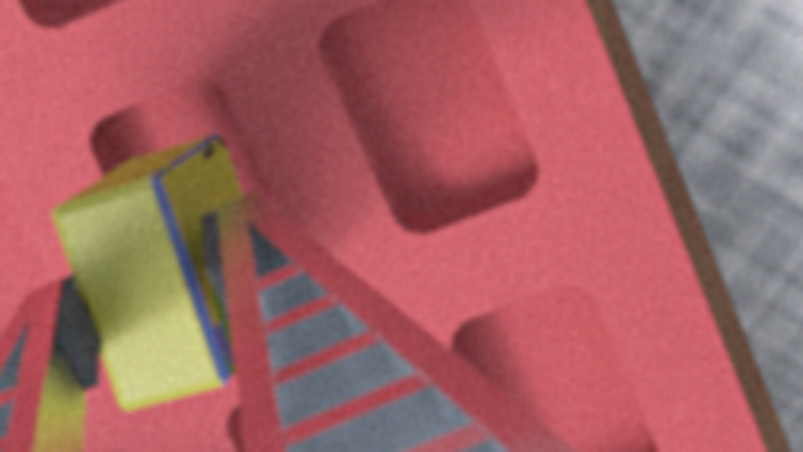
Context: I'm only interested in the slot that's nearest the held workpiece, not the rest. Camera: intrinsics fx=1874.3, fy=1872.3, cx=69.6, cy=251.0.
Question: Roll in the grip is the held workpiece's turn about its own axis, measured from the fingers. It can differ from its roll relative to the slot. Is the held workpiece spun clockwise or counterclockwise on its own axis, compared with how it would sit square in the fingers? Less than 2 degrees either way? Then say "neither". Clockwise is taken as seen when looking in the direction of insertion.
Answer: Clockwise
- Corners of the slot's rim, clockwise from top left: [79, 127], [215, 69], [311, 278], [177, 330]

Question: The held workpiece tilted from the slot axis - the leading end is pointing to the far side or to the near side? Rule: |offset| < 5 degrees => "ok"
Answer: ok

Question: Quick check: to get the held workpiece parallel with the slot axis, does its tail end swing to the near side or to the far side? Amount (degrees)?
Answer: 3.6 degrees to the far side
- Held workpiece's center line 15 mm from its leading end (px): [164, 273]

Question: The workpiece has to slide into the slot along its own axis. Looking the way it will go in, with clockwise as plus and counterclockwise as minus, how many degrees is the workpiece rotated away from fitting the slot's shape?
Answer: +3.7°
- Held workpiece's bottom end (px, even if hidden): [205, 237]
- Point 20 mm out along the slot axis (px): [175, 272]

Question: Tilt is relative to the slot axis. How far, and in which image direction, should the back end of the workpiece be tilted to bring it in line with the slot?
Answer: 10.6° to the right

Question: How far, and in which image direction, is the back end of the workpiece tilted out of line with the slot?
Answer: 10.6° to the left

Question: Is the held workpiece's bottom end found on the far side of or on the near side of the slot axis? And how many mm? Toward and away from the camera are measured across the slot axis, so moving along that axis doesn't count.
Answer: 1.4 mm to the far side

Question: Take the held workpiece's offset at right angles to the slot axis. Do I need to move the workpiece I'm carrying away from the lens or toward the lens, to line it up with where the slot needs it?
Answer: I need to move it toward the lens.
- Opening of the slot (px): [195, 203]
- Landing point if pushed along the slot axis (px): [210, 221]

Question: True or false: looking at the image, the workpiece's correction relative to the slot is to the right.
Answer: False

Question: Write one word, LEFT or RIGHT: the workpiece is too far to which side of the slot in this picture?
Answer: RIGHT
